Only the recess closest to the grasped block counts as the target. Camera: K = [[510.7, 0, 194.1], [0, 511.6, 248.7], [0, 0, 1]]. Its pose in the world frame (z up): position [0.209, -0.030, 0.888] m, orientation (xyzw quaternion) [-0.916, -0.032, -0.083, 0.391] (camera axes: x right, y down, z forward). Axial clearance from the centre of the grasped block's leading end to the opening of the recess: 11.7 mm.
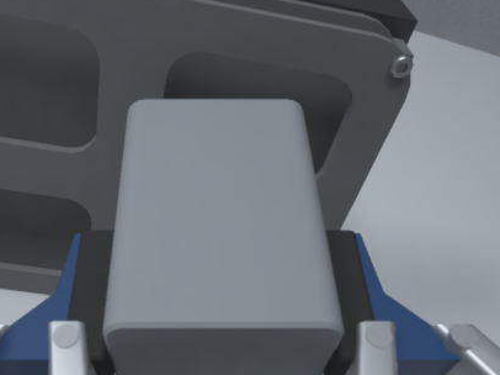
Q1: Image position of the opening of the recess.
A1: (251, 126)

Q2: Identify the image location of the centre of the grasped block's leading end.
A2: (214, 142)

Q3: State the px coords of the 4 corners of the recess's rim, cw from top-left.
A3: (171, 45), (363, 81), (315, 192), (153, 166)

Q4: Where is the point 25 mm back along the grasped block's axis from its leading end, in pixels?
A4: (216, 220)

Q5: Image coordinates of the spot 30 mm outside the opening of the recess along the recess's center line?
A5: (259, 194)

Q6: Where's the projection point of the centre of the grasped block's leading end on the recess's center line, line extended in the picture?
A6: (253, 150)

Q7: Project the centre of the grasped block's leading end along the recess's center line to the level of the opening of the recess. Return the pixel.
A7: (213, 119)

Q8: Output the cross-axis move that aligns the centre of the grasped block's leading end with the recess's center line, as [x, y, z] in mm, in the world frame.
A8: [10.4, -0.2, -0.3]

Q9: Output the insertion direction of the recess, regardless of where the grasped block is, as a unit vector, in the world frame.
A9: [0.02, 1.00, 0.00]

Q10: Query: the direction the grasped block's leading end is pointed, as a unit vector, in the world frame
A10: [-0.03, 0.98, 0.18]

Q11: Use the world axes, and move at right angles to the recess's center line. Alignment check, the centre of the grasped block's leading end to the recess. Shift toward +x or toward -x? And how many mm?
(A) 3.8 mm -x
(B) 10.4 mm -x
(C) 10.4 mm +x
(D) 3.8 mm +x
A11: C

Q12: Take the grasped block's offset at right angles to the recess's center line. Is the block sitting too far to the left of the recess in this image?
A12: Yes

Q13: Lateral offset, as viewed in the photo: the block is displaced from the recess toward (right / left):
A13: Left

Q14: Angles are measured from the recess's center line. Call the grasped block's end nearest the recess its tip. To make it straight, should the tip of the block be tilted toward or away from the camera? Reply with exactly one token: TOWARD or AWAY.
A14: AWAY

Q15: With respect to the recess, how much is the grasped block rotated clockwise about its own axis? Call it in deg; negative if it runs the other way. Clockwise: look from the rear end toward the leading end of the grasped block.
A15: -10

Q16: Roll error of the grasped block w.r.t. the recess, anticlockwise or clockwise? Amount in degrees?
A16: 10° anticlockwise

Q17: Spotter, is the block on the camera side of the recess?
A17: Yes
